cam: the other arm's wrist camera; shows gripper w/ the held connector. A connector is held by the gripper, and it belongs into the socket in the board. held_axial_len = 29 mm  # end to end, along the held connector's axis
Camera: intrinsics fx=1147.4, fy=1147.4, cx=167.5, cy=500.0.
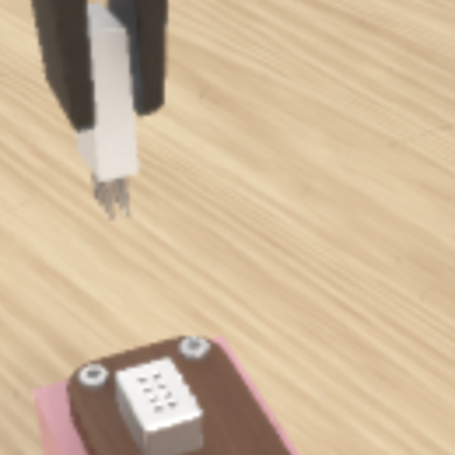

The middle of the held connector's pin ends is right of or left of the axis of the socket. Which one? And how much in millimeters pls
5 mm left
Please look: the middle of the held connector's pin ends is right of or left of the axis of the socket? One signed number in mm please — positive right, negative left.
-5
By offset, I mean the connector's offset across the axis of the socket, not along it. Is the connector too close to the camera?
No.
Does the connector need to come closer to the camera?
Yes.
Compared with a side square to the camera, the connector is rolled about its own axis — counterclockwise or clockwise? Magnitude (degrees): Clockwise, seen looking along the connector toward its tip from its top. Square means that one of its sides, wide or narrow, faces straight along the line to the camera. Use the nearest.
16 degrees counterclockwise
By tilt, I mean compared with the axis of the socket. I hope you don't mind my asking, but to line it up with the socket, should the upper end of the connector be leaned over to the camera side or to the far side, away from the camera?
Camera side
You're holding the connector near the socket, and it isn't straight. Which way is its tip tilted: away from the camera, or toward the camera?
toward
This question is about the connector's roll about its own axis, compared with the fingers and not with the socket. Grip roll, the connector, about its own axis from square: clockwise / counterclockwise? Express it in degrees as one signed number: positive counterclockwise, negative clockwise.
0
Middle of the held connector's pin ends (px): (112, 207)
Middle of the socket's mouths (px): (157, 391)
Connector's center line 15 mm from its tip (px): (102, 114)
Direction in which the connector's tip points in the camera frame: [0.06, 0.74, 0.67]
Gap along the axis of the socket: 29 mm
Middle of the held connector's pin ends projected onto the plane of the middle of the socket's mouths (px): (125, 348)
